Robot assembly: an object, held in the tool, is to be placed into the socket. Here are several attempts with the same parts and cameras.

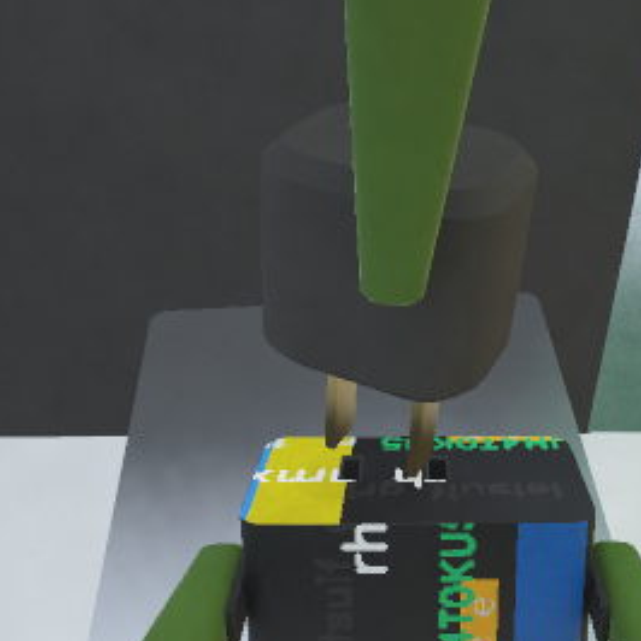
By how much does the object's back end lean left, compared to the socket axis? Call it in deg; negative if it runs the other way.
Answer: -4

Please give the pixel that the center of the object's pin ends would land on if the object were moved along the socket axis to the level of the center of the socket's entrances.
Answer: (379, 470)

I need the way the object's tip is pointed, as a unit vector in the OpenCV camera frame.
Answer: [-0.10, 0.84, 0.54]

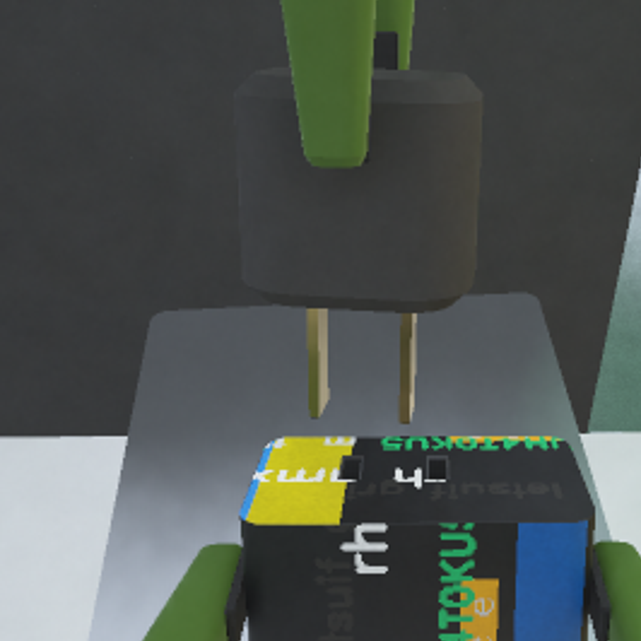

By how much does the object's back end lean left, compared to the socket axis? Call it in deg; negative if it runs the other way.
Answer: -1

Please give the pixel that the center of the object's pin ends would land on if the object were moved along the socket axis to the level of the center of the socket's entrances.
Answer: (363, 467)

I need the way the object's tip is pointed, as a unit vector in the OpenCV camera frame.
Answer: [-0.03, 0.94, 0.34]

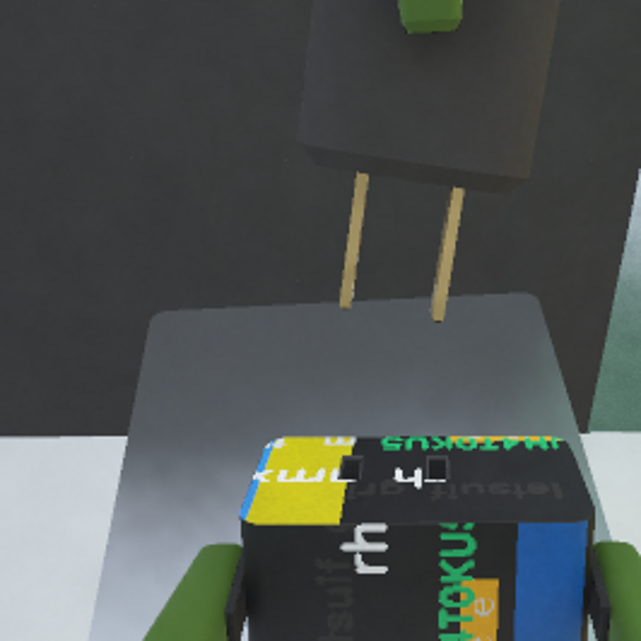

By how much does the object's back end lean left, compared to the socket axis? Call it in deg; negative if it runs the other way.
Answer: -9

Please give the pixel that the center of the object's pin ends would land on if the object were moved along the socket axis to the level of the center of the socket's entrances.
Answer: (392, 466)

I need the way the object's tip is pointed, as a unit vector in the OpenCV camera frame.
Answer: [-0.15, 0.96, 0.23]

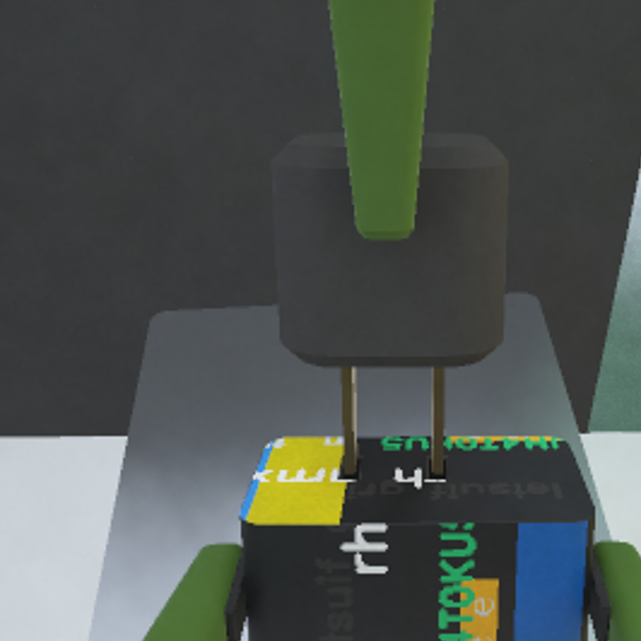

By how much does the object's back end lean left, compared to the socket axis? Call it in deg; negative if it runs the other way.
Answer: 0

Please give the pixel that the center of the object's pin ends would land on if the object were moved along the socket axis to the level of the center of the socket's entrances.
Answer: (394, 467)

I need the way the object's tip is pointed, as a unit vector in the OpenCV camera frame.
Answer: [0.00, 0.95, 0.30]

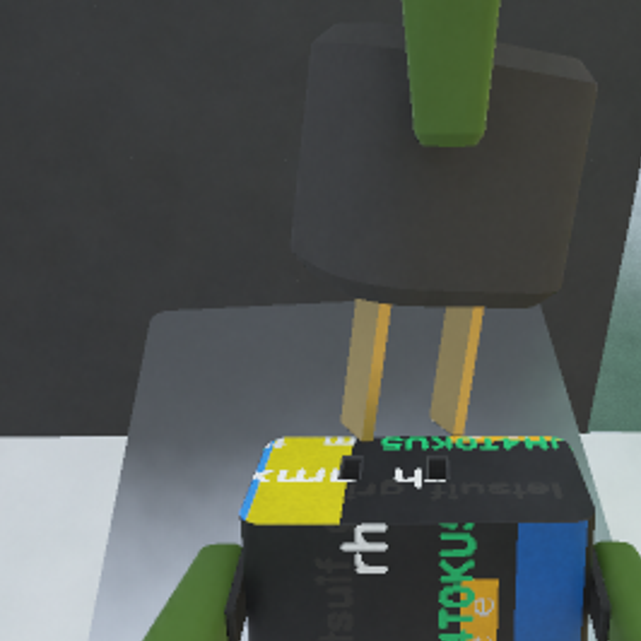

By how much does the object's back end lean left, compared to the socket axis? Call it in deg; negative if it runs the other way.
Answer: -8

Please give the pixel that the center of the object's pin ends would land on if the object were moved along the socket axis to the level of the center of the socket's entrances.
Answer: (402, 519)

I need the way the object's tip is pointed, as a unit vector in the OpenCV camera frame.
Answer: [-0.14, 0.96, 0.25]

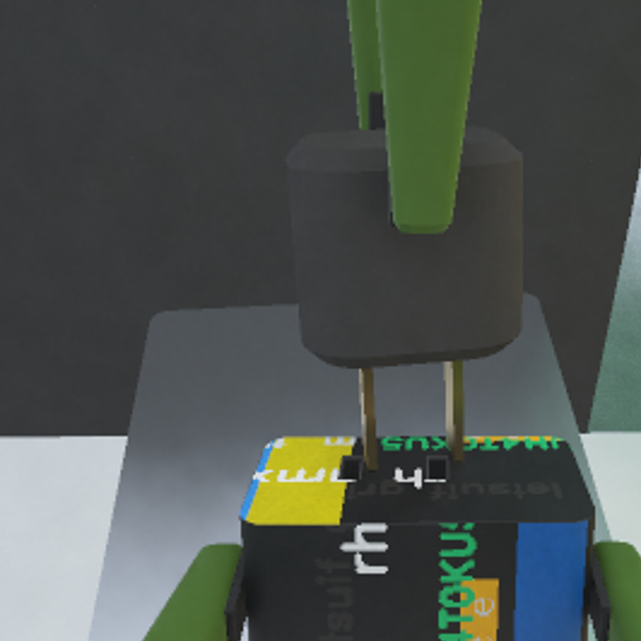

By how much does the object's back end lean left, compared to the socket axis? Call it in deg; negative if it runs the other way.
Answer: 2

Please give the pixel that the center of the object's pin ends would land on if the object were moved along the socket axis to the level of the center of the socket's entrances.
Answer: (413, 461)

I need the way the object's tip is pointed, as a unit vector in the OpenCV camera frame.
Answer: [0.03, 0.94, 0.33]

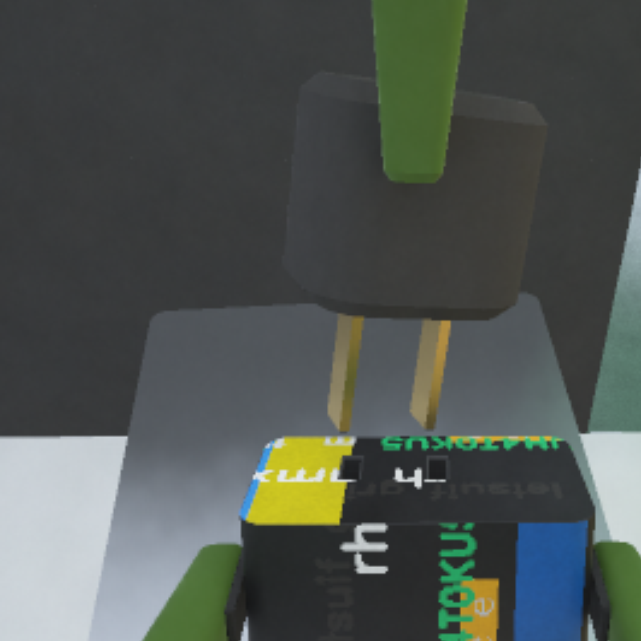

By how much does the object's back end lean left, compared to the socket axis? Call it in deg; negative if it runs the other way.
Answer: -8

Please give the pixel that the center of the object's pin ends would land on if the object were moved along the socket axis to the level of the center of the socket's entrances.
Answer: (381, 469)

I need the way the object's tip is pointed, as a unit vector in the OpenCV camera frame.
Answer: [-0.14, 0.95, 0.29]
